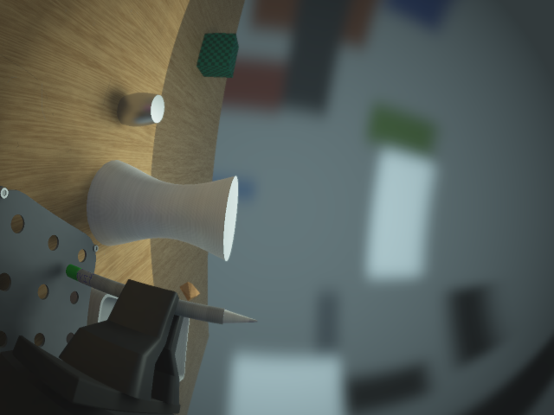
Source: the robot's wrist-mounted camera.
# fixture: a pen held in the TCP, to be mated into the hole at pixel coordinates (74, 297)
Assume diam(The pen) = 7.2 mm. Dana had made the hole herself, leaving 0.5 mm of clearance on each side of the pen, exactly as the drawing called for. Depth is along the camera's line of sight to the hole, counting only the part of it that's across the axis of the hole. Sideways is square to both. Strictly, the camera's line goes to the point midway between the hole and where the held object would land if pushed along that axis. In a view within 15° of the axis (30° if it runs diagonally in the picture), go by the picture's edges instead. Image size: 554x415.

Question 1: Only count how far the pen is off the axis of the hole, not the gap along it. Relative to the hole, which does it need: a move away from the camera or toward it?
away
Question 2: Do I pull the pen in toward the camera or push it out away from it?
Push it out away from the camera, 15.5 mm.
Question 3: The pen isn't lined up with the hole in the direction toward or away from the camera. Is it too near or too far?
Too near
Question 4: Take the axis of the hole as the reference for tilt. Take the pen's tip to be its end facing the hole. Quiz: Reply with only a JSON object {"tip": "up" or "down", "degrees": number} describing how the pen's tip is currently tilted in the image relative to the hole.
{"tip": "up", "degrees": 1.5}
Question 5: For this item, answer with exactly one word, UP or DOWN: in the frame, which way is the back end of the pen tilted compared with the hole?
DOWN
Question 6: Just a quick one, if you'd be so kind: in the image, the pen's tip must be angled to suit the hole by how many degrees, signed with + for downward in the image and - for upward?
+1.5°
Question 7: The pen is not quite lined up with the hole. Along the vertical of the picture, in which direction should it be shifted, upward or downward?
Downward
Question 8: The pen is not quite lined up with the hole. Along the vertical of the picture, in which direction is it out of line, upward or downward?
Upward
